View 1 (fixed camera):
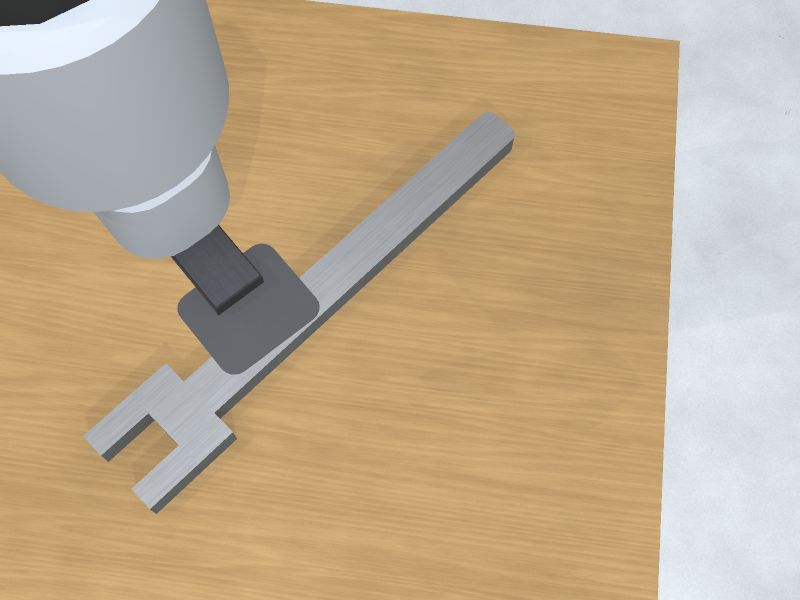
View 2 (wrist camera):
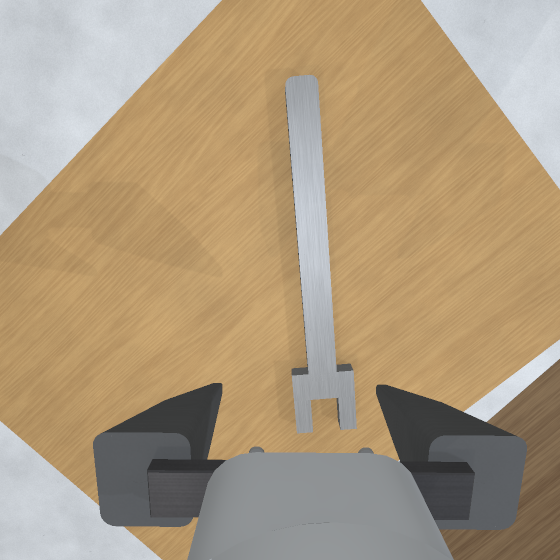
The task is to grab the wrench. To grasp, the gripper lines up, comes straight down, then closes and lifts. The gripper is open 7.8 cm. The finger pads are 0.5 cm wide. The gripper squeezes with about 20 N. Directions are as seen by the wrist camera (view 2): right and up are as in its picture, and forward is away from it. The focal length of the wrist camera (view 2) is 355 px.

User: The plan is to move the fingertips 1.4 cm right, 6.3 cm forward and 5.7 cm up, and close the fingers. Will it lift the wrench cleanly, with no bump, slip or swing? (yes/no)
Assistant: yes

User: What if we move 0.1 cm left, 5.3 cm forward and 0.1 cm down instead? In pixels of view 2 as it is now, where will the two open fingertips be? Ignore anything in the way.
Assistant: (234, 365) and (353, 366)

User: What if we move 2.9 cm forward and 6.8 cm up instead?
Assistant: (230, 257) and (362, 258)
